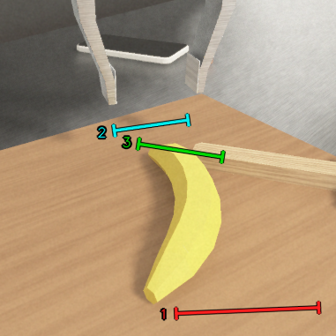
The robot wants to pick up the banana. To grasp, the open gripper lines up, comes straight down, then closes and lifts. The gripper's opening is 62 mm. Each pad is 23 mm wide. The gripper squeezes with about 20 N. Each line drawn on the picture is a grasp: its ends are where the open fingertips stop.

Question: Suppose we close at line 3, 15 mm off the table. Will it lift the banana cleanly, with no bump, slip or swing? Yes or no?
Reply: No
